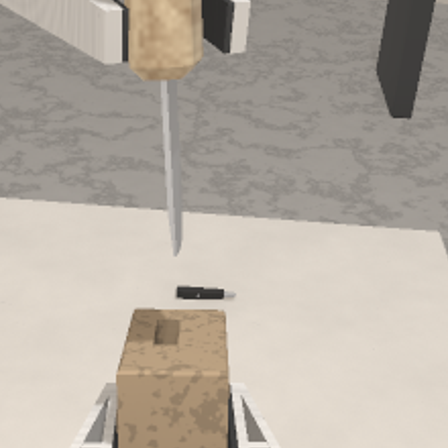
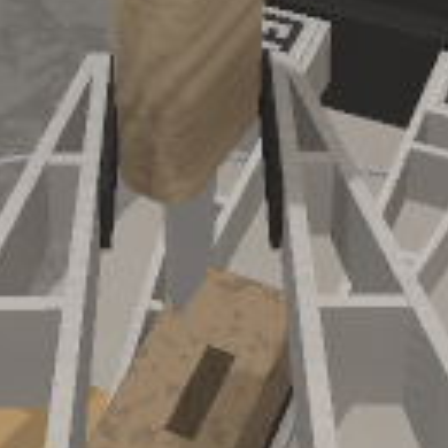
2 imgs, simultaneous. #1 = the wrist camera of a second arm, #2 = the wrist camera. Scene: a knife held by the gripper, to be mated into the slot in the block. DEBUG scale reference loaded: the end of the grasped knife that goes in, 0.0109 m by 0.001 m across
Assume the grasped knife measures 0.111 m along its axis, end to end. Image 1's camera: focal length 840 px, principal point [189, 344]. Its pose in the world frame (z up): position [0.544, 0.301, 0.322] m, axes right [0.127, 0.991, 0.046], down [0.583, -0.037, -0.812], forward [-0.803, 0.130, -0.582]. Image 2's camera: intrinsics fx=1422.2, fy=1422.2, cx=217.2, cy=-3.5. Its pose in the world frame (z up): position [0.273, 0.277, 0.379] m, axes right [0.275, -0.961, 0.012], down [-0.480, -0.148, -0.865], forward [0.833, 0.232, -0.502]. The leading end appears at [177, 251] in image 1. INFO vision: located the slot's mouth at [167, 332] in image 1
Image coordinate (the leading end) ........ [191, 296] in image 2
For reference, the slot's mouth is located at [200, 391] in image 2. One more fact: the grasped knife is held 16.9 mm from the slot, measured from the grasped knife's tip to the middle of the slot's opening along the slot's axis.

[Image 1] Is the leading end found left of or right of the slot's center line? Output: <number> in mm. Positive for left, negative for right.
-1.9
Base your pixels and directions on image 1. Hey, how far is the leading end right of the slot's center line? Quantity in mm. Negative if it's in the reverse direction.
+1.9
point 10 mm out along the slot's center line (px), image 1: [167, 281]
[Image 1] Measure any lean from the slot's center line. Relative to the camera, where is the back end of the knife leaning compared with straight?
Toward the camera
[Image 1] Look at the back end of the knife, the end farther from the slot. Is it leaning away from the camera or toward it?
Toward it
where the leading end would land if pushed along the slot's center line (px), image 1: [177, 339]
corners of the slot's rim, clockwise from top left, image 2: [207, 344], [236, 355], [193, 441], [163, 429]
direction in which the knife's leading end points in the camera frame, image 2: [-0.01, 0.73, 0.69]
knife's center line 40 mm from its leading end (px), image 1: [165, 10]
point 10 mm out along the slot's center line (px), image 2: [195, 354]
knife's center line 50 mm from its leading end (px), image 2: [190, 34]
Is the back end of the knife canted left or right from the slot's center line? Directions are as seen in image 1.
left
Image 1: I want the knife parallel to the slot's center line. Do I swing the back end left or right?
right
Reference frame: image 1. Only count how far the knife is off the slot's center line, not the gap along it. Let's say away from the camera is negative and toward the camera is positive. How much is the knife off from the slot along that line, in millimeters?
+4.2 mm
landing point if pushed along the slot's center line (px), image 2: [199, 362]
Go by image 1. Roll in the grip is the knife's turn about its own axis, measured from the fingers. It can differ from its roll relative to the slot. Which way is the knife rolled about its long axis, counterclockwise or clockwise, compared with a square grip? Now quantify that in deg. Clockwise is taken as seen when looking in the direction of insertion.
clockwise, 31°
